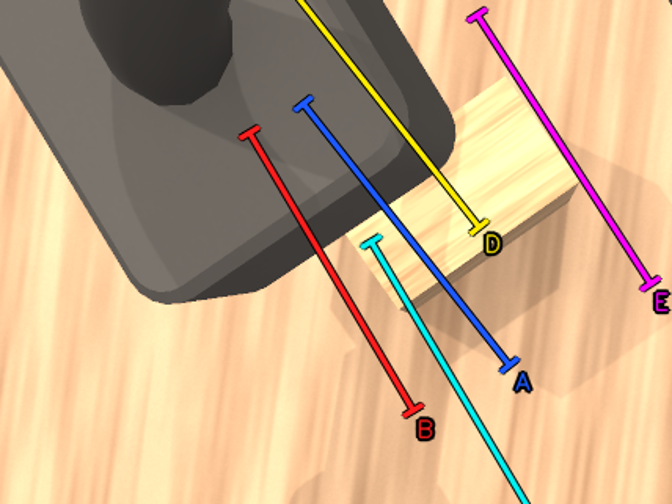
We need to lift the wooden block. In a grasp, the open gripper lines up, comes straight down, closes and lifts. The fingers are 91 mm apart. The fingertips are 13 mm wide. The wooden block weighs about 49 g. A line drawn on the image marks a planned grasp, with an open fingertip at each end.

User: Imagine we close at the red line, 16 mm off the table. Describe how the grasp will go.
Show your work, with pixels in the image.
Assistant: Open fingertips: (249, 132) and (413, 410)
Way in: clear.
Between the pads: nothing. They close 3 mm to the side of it.
Answer: The fingers miss it, and close on air.
